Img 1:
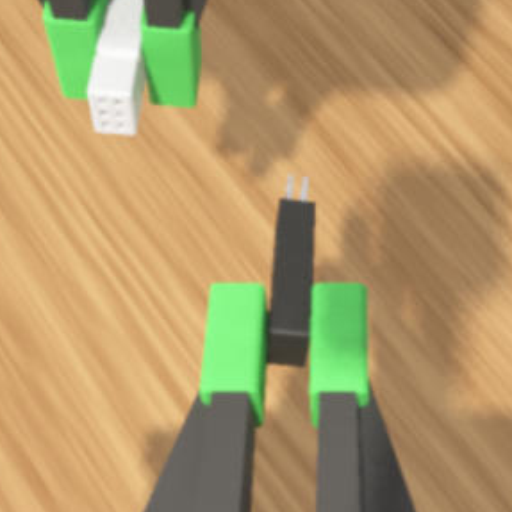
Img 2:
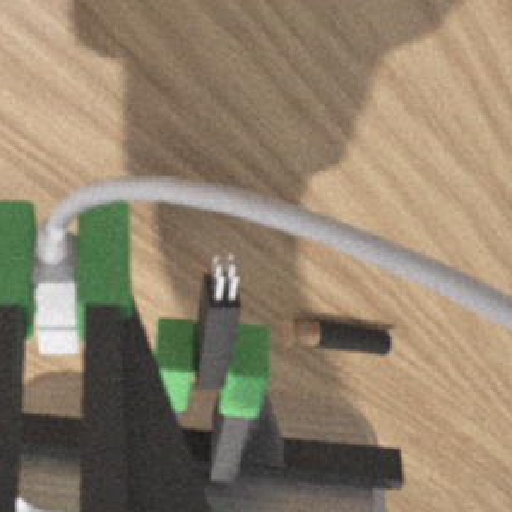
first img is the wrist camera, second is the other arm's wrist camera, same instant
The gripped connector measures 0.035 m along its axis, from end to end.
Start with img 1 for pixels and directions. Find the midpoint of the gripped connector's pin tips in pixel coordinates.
(296,188)
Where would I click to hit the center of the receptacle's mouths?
(112,114)
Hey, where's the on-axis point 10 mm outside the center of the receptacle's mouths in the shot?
(102,162)
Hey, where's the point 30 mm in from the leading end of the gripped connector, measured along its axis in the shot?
(289,324)
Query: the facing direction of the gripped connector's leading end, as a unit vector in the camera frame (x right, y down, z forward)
[0.00, -0.78, 0.63]
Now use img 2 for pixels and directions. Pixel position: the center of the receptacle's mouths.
(60,330)
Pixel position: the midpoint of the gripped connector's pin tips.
(226,265)
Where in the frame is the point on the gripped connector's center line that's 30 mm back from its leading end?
(210,359)
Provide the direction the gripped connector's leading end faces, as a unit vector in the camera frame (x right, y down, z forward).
[0.01, -0.70, -0.71]
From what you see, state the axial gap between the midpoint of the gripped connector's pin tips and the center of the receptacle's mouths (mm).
0.5 mm
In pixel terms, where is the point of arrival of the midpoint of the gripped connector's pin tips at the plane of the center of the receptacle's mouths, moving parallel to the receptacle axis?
(226,263)
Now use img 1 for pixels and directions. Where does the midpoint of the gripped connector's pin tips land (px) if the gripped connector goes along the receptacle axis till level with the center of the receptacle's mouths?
(296,186)
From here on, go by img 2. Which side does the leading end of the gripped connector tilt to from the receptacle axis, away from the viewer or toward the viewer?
away
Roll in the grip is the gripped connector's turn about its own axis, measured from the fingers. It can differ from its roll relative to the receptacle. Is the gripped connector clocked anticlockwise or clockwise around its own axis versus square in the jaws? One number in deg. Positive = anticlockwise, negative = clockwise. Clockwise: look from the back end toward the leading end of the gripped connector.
-8.7
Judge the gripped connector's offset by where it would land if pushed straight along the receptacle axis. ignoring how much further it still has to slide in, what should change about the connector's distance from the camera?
make it closer
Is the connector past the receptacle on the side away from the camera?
Yes
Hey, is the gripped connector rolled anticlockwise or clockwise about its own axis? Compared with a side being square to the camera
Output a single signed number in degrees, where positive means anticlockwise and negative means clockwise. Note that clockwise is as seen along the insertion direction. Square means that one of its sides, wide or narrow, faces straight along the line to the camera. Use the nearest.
-15.9
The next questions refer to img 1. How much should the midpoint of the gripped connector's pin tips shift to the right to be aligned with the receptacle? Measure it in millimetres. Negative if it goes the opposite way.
-31.1
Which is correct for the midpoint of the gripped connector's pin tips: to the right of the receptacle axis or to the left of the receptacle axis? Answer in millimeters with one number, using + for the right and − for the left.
31.1
